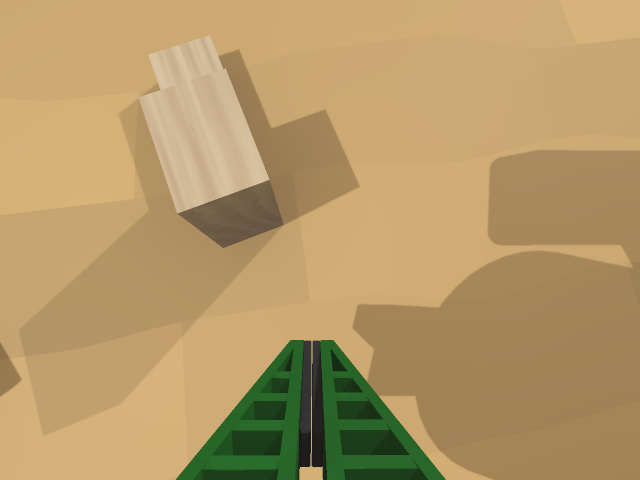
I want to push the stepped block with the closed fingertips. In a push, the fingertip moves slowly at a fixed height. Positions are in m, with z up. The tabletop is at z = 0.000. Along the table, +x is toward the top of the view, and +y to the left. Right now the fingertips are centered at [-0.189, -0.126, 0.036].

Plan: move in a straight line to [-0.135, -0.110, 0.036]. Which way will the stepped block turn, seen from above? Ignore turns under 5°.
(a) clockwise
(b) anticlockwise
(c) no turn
b

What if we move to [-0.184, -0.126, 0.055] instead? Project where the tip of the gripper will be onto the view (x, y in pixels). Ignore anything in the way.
[312, 336]

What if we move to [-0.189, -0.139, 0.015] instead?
[348, 347]

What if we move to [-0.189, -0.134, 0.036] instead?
[338, 353]

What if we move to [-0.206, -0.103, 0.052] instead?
[207, 438]
